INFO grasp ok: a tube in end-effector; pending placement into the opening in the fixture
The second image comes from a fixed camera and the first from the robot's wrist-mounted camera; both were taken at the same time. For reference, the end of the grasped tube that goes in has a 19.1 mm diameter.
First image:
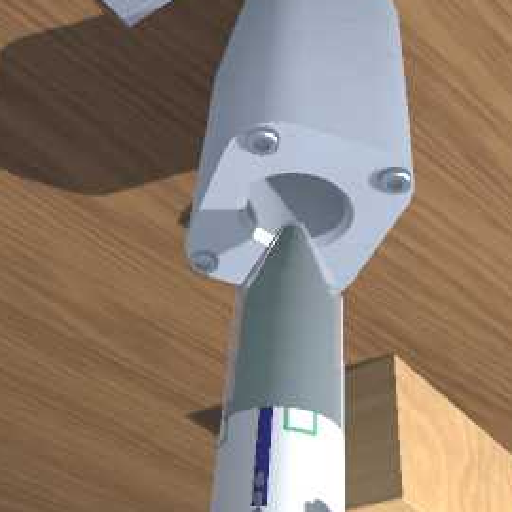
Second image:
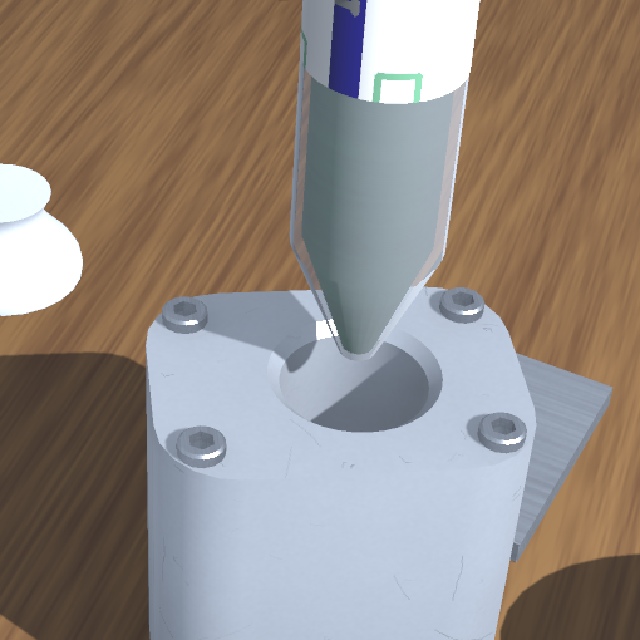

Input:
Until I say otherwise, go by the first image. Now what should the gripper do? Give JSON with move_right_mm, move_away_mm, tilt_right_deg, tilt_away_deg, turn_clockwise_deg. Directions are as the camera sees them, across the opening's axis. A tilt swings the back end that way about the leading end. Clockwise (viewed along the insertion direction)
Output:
{"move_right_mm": 0.2, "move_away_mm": 0.1, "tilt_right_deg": 0, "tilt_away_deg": 0, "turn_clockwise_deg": 0}
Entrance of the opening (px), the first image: (295, 213)
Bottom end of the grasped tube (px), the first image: (293, 228)
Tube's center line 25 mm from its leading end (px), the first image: (287, 340)
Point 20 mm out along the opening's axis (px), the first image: (290, 297)
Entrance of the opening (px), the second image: (355, 373)
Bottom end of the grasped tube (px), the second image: (357, 349)
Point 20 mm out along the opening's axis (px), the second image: (367, 248)
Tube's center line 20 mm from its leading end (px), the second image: (369, 221)
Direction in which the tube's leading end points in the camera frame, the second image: [-0.07, 0.73, 0.68]
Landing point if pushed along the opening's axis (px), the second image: (354, 372)
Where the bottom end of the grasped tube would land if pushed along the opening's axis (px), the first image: (293, 213)
